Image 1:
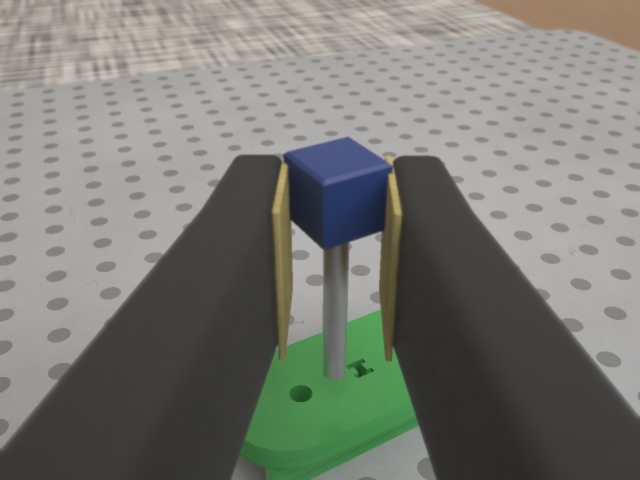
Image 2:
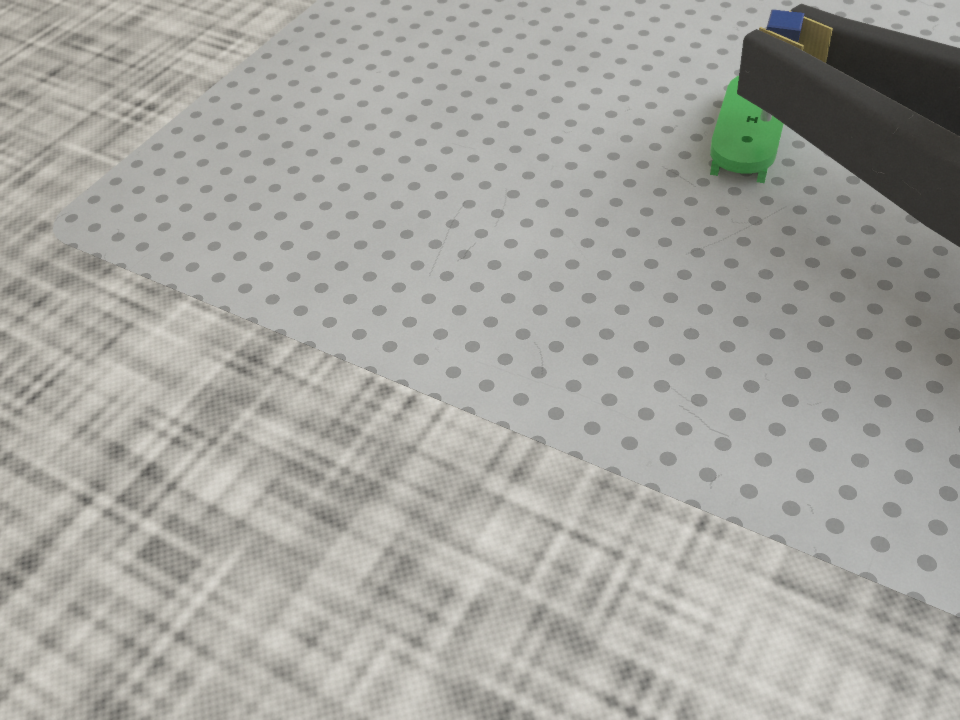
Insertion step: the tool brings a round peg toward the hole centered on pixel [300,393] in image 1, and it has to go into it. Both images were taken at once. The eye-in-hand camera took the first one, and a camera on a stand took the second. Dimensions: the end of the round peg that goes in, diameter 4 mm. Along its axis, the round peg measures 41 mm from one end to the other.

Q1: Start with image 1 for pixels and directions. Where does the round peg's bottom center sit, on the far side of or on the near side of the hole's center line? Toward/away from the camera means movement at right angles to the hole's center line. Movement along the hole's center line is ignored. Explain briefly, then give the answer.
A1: Image 1: bottom at [334, 372], hole at [300, 393]
Image 2: bottom at [765, 118], hole at [747, 139]
Let g be the gap along the axis, d the offset away from image 1's camera, and s the offset to the right in image 1
s ≈ 6.0 mm
In image 1 it looks 3.4 mm out along the axis: 0.7 g + 0.71 d - 0.02 s = 3.4
In image 2 it looks 5.4 mm across the axis (right is positive): -0.84 d + 0.54 s = 5.4
Solving: g = 7.6 mm, d = -2.6 mm
So: Near side
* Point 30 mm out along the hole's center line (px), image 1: [297, 256]
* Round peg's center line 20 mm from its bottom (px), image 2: [775, 71]
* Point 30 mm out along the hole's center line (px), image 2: [759, 70]
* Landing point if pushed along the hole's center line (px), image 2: [762, 135]
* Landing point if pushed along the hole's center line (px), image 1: [334, 403]
